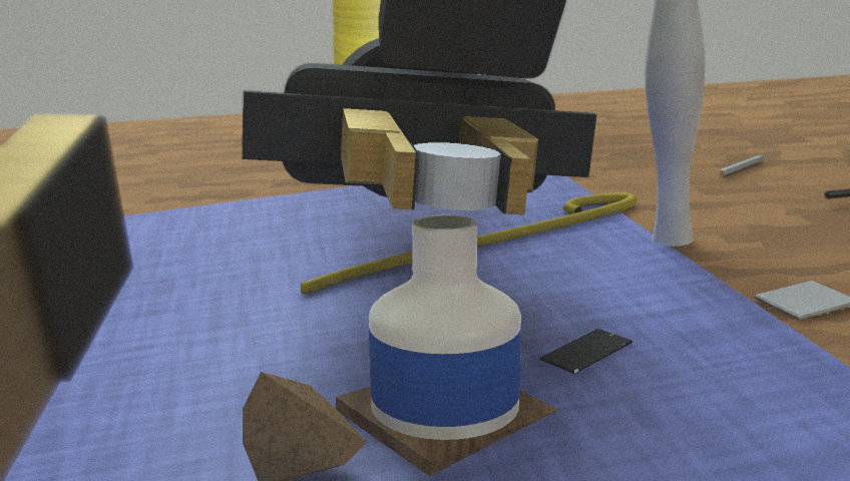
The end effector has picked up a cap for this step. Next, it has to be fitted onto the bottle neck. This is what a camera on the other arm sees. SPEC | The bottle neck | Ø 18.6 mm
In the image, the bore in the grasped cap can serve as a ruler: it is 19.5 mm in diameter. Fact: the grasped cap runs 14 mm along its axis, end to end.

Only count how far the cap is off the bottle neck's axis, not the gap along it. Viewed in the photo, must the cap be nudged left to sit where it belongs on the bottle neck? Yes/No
Yes

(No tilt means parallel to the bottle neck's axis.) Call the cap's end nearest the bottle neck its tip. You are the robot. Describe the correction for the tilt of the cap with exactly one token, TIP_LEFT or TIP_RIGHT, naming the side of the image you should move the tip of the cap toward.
TIP_RIGHT

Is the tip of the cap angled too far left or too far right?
Too far left
